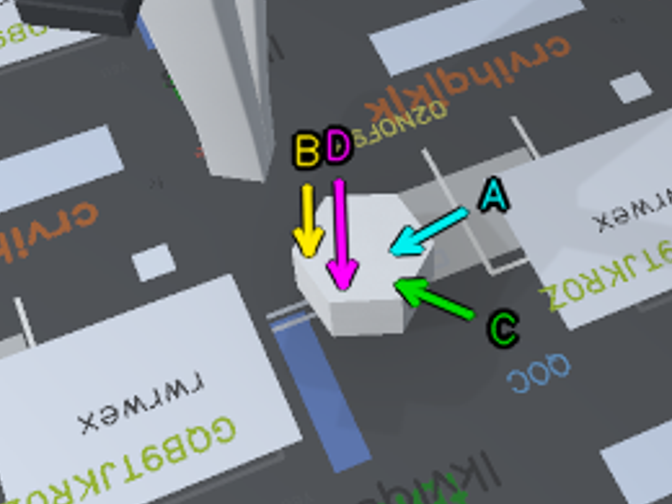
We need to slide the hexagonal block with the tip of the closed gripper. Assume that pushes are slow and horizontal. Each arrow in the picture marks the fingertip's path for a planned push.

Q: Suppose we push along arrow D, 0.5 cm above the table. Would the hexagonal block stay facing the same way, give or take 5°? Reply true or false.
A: false
